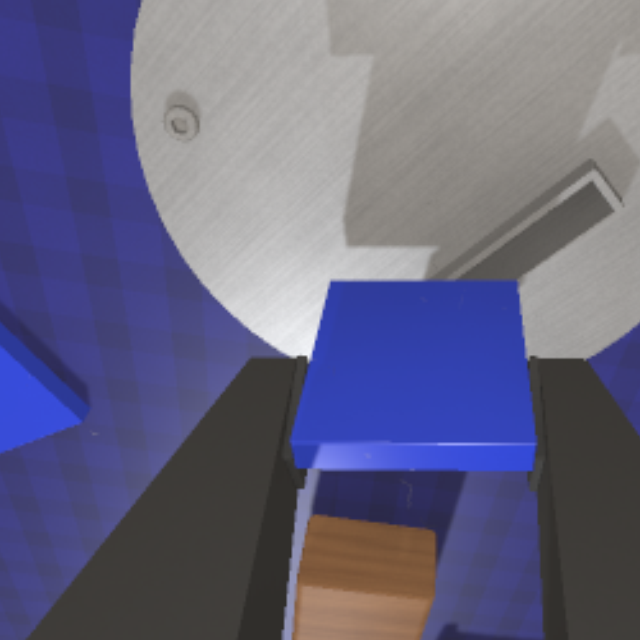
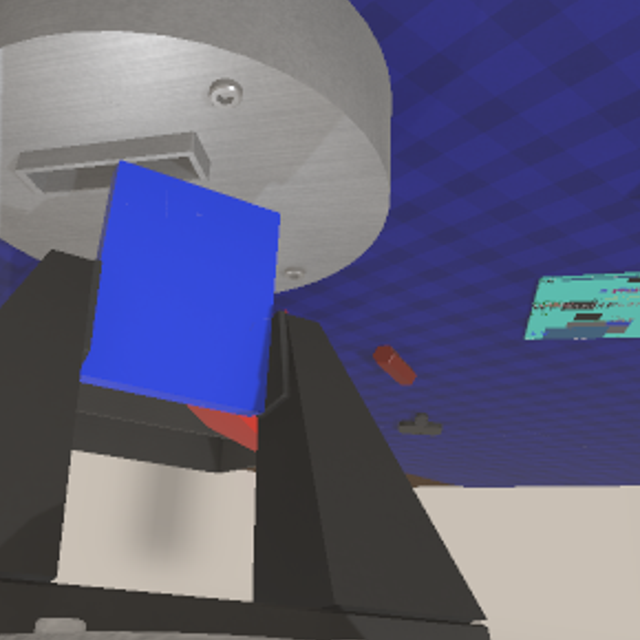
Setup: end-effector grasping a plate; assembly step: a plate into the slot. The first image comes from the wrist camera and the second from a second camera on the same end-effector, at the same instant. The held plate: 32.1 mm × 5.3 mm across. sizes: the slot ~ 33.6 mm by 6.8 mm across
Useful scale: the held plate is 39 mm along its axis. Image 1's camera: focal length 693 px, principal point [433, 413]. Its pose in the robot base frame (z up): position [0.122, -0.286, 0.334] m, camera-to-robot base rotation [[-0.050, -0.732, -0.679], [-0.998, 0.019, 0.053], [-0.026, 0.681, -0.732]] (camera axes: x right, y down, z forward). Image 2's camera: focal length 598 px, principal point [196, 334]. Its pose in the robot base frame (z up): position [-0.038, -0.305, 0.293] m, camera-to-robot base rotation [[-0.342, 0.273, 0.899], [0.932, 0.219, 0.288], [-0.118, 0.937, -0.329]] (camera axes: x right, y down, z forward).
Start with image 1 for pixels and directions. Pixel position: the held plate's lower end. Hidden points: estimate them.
[423, 293]

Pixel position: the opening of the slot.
[517, 258]

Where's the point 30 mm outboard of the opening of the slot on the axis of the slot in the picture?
[531, 371]

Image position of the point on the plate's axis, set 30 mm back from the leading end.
[416, 409]

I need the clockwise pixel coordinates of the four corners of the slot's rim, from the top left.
[430, 299], [592, 181], [615, 211], [454, 323]

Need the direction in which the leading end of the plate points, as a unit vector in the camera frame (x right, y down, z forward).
[0.03, -0.68, 0.73]

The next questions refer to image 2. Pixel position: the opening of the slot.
[109, 176]

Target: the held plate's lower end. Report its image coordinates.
[198, 193]

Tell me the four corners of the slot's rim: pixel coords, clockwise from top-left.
[24, 174], [187, 157], [199, 179], [43, 193]

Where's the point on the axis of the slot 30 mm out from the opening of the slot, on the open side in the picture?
[80, 324]

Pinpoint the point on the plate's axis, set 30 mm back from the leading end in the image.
[178, 344]

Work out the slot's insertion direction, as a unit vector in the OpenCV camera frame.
[0.12, -0.94, 0.33]

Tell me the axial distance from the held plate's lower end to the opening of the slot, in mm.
1 mm

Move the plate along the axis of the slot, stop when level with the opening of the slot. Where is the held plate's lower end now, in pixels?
[199, 187]

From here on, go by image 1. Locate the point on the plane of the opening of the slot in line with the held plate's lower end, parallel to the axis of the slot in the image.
[424, 288]

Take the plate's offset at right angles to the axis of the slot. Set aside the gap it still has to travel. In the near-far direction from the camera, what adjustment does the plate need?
Move it nearer the camera.

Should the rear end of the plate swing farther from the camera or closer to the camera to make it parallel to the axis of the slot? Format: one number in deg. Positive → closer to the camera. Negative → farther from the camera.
0

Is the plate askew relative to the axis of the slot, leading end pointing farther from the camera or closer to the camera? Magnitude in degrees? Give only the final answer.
0°

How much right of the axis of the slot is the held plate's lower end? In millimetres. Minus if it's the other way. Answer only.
-16

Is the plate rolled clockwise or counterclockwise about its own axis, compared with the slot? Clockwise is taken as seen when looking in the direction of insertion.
Clockwise

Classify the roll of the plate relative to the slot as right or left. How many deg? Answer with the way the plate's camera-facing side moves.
Right, 41°
